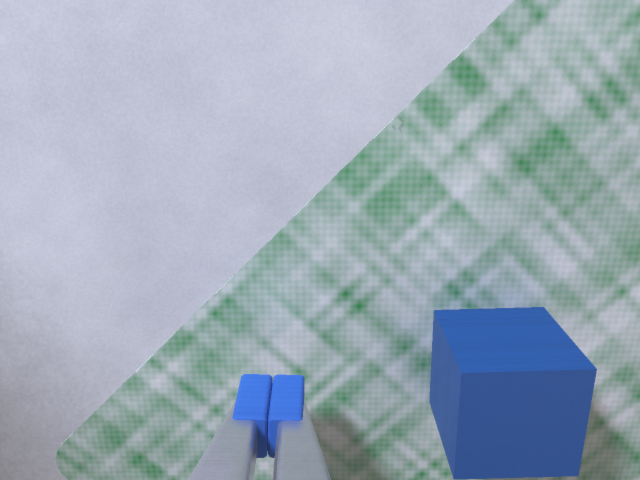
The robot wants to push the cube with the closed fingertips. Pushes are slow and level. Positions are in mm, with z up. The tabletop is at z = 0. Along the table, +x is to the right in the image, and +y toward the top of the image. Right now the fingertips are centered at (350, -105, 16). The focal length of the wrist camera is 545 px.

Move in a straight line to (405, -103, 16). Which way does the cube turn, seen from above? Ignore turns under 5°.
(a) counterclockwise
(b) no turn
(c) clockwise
b
